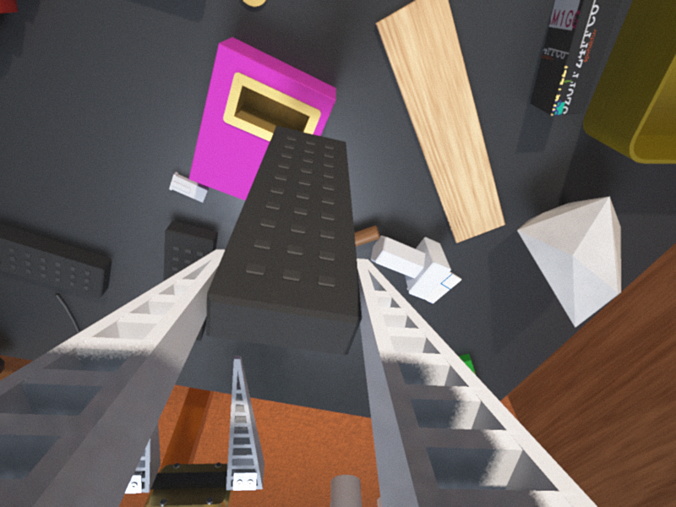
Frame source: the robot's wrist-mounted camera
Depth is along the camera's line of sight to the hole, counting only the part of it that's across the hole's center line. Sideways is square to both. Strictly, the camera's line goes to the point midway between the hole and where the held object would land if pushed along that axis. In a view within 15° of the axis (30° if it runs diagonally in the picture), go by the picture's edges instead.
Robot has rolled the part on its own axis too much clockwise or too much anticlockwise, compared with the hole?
anticlockwise
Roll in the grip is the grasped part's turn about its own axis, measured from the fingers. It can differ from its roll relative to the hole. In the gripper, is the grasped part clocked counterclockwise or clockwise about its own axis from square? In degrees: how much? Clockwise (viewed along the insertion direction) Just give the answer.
8.0 degrees clockwise
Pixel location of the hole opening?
(271, 116)
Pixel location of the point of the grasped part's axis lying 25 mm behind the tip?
(306, 163)
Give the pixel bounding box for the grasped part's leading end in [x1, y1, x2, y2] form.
[275, 127, 343, 164]
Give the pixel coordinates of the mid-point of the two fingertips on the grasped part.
(293, 261)
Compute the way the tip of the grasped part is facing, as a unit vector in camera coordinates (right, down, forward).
[-0.01, -0.60, 0.80]
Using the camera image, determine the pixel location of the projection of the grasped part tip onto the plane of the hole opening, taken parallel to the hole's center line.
(311, 130)
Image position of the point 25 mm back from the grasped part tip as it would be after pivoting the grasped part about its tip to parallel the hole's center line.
(306, 163)
